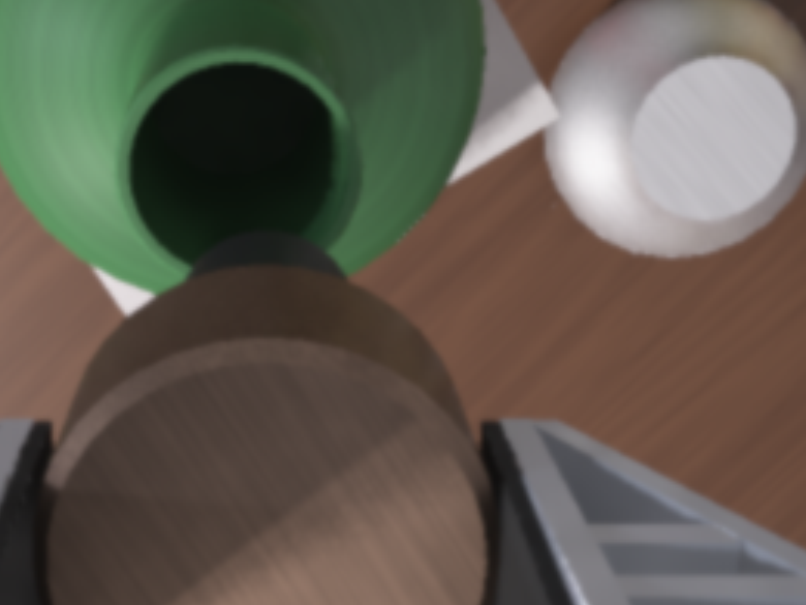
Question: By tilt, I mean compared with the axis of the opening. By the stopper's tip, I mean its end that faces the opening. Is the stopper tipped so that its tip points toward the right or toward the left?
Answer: Its tip points toward the right.
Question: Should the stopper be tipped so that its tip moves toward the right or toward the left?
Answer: Its tip should move toward the left.
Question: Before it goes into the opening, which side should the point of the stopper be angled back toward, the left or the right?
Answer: It should be angled back toward the left.
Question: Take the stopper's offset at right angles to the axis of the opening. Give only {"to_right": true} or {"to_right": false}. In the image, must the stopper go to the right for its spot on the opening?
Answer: {"to_right": false}
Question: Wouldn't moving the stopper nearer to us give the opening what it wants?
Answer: Yes
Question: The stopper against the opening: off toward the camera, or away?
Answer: away
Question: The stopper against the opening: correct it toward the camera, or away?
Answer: toward the camera
